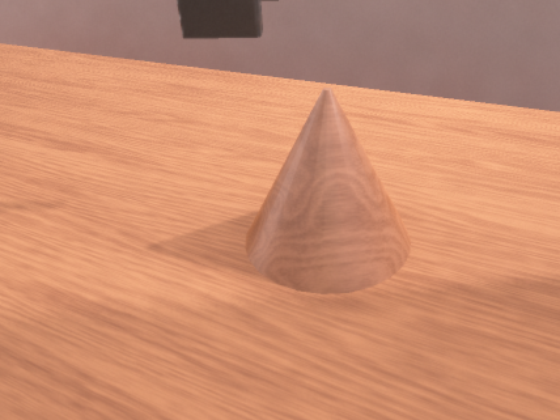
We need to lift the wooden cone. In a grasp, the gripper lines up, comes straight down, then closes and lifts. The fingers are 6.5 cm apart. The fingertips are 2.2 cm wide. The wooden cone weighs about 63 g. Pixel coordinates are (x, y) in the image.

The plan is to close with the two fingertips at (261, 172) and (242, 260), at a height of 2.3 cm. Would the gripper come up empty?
Yes.
